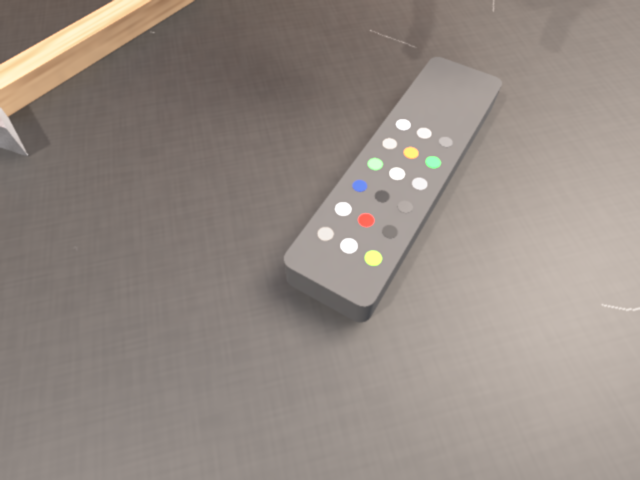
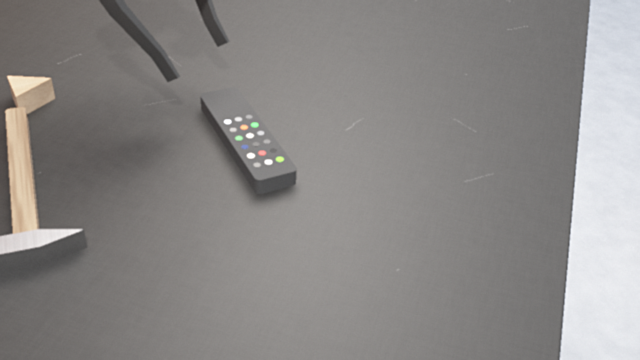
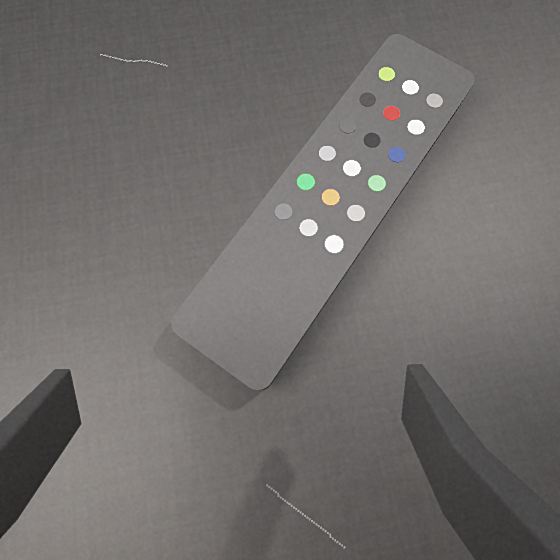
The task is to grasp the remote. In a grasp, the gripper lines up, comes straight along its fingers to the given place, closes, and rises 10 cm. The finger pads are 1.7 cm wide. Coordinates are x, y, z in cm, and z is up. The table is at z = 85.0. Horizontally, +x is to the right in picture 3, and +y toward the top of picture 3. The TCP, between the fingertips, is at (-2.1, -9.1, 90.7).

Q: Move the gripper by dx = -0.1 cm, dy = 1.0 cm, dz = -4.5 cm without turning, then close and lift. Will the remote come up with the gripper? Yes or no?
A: No
